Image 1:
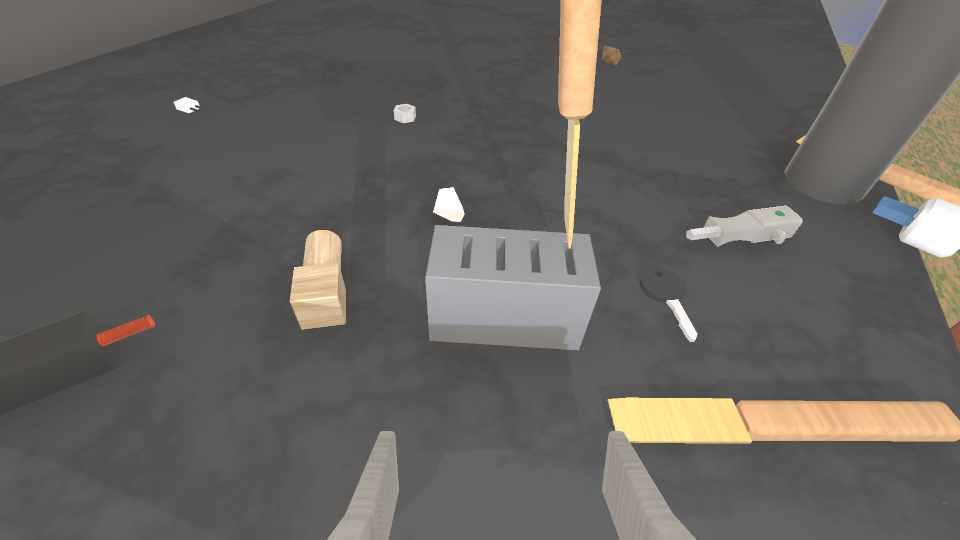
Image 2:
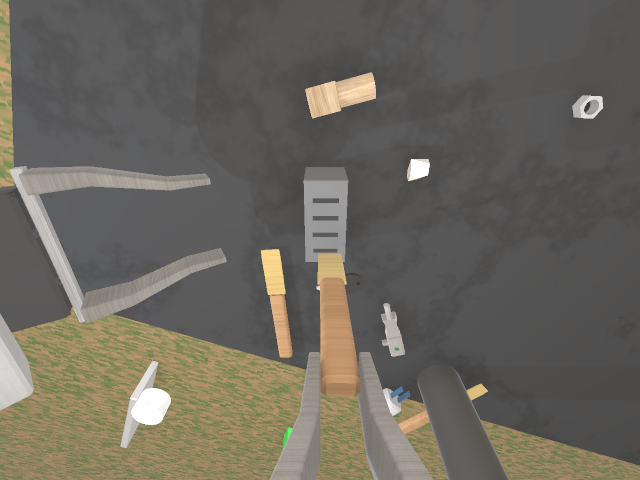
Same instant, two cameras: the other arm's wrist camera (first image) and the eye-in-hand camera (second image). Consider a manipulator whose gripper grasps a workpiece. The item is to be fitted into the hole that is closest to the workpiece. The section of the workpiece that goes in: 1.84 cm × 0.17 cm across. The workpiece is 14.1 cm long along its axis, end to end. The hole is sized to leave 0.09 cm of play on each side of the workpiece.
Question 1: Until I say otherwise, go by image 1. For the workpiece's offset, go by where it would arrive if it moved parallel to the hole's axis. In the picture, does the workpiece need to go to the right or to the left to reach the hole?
It needs to go to the right.

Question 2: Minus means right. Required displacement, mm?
-3.1 mm

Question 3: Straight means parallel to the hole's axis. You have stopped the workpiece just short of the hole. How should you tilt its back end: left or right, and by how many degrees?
Right, 8°

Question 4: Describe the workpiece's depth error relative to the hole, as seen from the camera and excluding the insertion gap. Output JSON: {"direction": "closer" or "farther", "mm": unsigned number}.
{"direction": "farther", "mm": 2.3}
